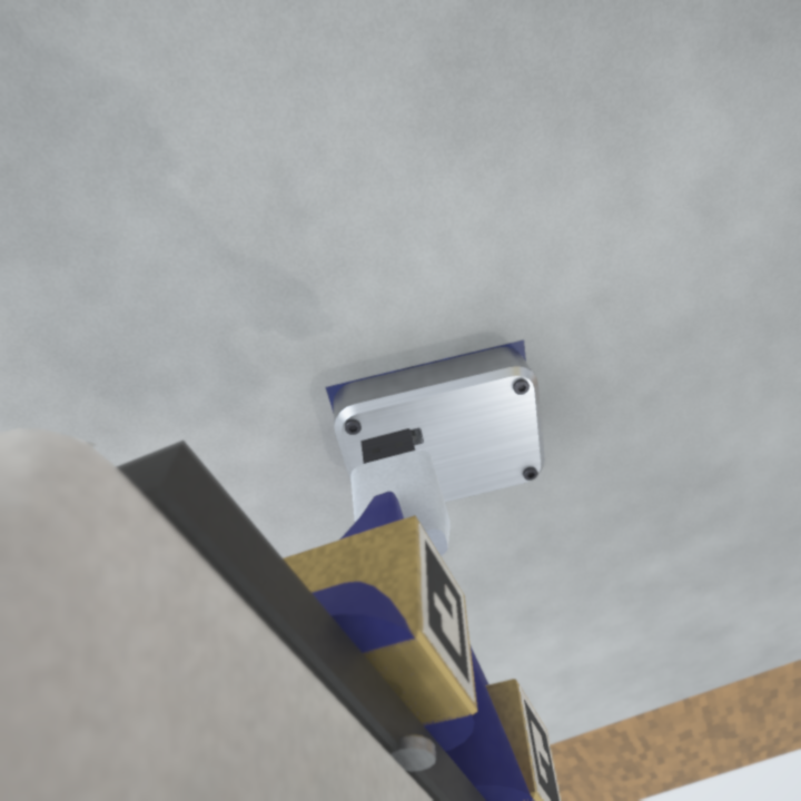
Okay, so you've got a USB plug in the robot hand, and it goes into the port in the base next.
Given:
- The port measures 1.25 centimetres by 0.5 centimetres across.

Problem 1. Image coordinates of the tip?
[387, 441]
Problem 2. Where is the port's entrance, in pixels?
[399, 440]
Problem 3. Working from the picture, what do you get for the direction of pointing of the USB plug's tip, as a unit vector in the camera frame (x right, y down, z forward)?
[-0.12, -0.51, 0.85]
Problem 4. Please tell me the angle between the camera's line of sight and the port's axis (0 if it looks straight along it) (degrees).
35.4
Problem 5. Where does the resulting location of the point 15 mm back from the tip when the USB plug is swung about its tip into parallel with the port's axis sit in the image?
[394, 480]
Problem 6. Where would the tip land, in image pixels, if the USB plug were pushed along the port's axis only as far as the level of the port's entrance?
[378, 396]
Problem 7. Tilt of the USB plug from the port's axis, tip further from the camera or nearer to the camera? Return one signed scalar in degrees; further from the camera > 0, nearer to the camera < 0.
0.0
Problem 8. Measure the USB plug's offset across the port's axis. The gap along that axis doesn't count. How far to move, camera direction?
15.5 mm away from the camera.
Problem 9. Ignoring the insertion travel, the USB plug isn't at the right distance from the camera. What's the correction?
Move it farther from the camera.
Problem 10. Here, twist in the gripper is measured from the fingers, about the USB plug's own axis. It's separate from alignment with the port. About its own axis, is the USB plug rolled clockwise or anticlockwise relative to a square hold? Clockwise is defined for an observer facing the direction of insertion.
Clockwise
